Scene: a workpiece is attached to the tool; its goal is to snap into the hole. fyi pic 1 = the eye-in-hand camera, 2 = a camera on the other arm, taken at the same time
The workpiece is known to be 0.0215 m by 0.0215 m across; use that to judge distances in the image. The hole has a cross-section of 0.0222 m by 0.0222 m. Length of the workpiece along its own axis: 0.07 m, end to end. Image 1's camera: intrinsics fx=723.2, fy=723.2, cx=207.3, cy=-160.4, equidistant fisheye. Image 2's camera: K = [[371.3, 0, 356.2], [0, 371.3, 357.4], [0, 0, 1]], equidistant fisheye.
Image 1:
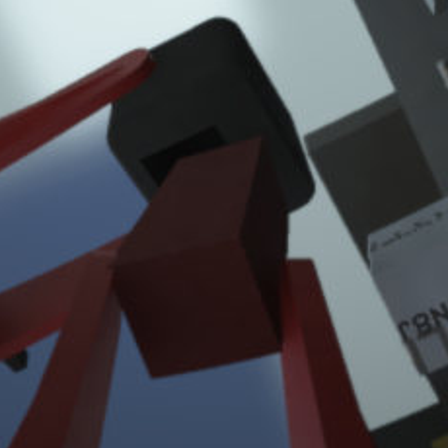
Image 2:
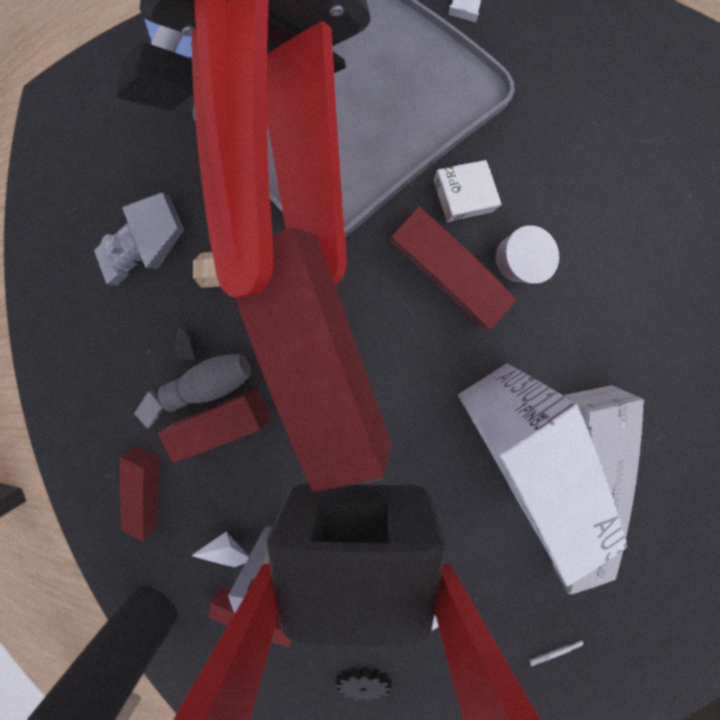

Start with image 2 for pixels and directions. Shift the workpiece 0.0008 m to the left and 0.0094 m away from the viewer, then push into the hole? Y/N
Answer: No. That move goes the wrong way. Tilt the workpiece's back end 19 deg to the right, pivoting on its tip. Roll it 9 deg anticlockwise, as seen from its back end. Shift the workpiece 0.0008 m to the left and 0.0094 m toward the viewer. Then push it straight in.
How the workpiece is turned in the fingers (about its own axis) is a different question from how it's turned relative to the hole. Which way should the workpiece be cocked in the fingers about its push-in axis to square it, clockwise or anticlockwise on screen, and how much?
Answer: clockwise, 20°
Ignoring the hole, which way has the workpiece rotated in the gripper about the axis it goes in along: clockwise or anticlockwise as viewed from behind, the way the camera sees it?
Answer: anticlockwise
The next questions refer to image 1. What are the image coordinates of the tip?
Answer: [234, 187]
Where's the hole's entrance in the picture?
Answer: [197, 173]
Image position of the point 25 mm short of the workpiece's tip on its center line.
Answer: [223, 220]
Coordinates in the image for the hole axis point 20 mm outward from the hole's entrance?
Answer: [200, 216]
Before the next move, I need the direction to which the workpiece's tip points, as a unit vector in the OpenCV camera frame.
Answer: [0.12, 0.18, 0.98]
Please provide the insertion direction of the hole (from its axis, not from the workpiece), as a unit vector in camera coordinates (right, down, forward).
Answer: [-0.05, -0.10, 0.99]
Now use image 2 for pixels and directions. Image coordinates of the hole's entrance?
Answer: [352, 521]
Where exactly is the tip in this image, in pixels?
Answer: [354, 467]
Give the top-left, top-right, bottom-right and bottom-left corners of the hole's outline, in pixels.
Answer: [320, 501], [388, 502], [391, 543], [309, 541]
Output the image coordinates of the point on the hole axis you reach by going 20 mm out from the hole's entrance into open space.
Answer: [351, 461]
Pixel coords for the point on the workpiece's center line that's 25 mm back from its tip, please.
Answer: [325, 393]
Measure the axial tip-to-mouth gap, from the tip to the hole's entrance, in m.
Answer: 0.0136
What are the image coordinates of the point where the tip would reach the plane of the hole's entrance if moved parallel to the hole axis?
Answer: [355, 505]
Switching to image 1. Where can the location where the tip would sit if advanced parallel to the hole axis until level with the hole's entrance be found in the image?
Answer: [229, 159]
